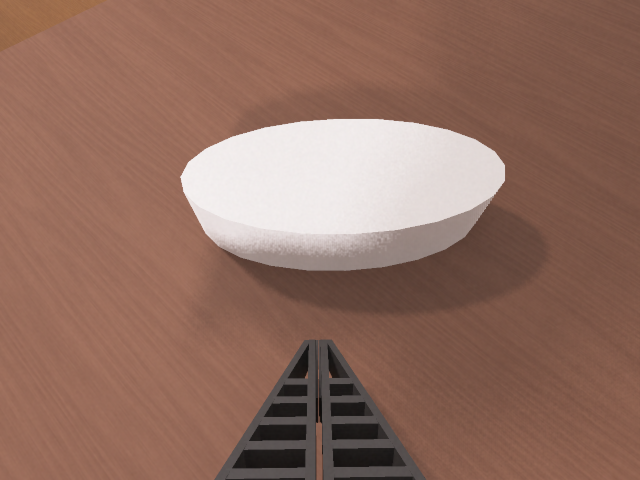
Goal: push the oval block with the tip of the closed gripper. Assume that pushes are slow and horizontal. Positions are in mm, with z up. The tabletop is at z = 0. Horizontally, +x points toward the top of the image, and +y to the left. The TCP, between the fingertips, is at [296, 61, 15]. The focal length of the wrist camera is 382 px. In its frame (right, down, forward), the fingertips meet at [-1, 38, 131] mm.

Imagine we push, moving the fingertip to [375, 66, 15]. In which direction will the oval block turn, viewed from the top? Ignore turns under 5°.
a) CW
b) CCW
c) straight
a

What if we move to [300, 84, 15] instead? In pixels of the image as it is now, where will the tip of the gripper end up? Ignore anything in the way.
[251, 341]

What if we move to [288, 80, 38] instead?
[251, 364]

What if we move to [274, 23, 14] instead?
[439, 424]

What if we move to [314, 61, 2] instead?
[318, 313]

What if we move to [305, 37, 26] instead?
[390, 316]
